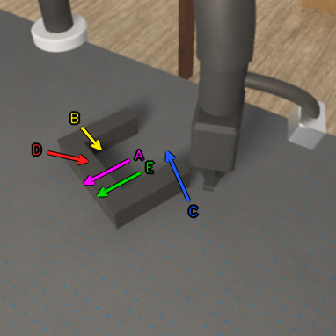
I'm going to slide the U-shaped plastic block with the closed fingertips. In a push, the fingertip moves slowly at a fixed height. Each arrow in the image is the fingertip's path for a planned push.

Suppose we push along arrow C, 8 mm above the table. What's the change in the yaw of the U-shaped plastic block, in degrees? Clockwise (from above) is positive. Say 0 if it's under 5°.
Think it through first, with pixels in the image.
The push goes from [188, 199] to [167, 152].
In the image, it goes mostly up.
The center of mass is at [114, 167].
The push's line passes right of the center of mass.
Pushing up, right of the center of mass, turns it counterclockwise.
Answer: -33
